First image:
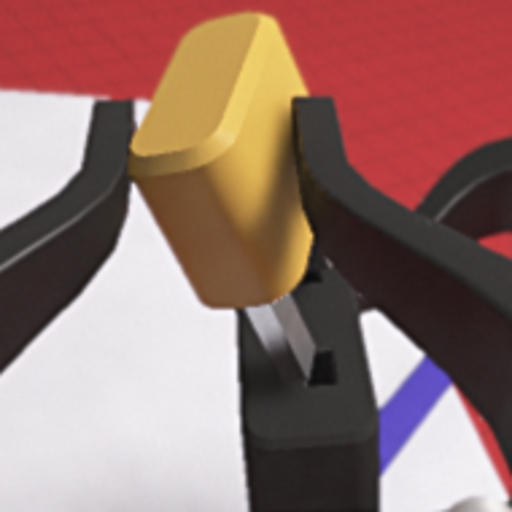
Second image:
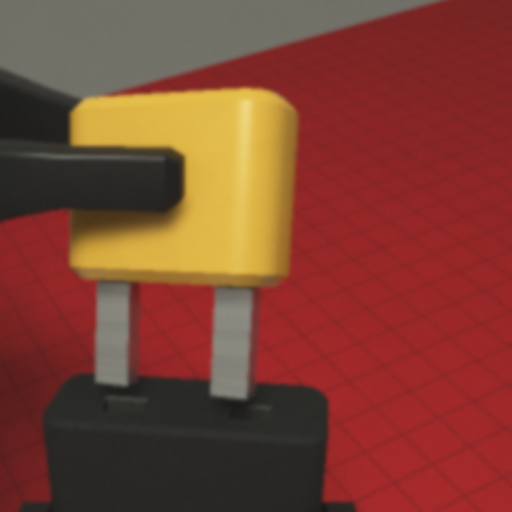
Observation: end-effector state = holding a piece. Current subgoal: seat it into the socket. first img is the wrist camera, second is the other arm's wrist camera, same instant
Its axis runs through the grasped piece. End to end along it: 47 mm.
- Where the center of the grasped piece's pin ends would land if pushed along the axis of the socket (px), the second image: (173, 407)

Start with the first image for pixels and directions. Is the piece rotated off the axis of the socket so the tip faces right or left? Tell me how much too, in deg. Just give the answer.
Right, 18°

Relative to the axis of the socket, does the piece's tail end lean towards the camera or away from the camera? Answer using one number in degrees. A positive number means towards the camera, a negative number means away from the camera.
1

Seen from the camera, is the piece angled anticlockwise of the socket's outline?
No

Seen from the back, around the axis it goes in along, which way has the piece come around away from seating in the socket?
Clockwise
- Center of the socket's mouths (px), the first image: (312, 314)
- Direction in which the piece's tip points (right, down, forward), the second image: [-0.04, 0.98, 0.19]
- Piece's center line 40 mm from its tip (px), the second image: (181, 146)
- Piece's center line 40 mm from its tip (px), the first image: (217, 115)
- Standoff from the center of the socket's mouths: 3.1 mm
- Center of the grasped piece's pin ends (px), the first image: (312, 309)
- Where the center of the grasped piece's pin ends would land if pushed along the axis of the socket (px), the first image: (313, 323)
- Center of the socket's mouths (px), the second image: (185, 408)

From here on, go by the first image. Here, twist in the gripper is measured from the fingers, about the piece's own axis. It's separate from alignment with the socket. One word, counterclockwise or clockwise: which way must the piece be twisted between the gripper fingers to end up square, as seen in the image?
counterclockwise
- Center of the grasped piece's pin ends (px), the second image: (172, 391)
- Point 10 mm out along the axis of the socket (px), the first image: (309, 266)

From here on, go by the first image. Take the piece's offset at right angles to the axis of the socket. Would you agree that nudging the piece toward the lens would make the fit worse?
Yes

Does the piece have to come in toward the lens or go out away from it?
out
